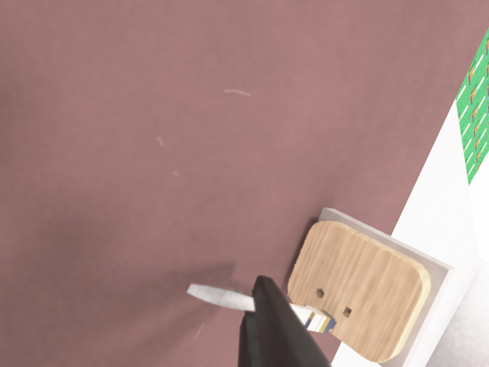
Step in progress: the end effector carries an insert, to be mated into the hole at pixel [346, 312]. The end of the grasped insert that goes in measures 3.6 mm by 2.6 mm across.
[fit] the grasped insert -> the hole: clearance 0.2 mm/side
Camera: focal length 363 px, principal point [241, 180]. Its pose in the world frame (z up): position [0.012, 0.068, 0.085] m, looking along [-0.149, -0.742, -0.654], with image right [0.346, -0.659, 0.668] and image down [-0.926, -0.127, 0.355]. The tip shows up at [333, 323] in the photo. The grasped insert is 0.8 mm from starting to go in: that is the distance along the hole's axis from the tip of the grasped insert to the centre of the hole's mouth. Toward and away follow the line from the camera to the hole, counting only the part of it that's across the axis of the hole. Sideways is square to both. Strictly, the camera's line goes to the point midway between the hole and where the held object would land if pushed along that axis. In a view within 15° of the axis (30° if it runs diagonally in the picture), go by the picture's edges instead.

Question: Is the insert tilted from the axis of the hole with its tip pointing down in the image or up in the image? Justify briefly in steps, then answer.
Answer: Tip at [333, 323]
50 mm back along its center line: [251, 303]
If it were straight, that would be at [260, 349]
The difference has a component of 46.6 px up in the image
At about 3.19 px/mm, that's 46.6 / 3.19 = 14.6 mm
Its back end leans asin(14.6 / 50) = 17° that way, so its tip points down in the image
So: Down
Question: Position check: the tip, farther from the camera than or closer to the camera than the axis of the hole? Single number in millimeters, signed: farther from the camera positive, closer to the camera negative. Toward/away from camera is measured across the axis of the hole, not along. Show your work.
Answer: Tip at [333, 323], hole at [346, 312]
Gap along the axis ≈ 0.8 mm
Pushed straight in, it lands at [333, 323]
Its miss has a component of 16.3 px farther from the camera
Scale that way ≈ 2.08 px/mm
Offset = 16.3 / 2.08 = 7.8 mm
So: 7.8
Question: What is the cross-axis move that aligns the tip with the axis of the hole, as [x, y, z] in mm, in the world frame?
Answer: [7.7, 0.0, 3.1]
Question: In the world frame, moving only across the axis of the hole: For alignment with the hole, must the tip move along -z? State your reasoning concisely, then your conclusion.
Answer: Move down in the image ≈ -2.5 mm, along [-0.64, 0.00, 0.77]
Move farther from the camera ≈ -7.8 mm, along [-0.77, 0.00, -0.64]
z: -2.5 × 0.77 + -7.8 × -0.64 = 3.1 mm
So: No
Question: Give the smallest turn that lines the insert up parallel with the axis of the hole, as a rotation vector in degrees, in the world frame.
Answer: [13, 0, 11]
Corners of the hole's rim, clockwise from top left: [345, 305], [351, 310], [348, 318], [342, 314]
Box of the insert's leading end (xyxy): [328, 318, 337, 329]
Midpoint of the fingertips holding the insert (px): [256, 302]
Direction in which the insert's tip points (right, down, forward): [0.71, 0.38, 0.59]
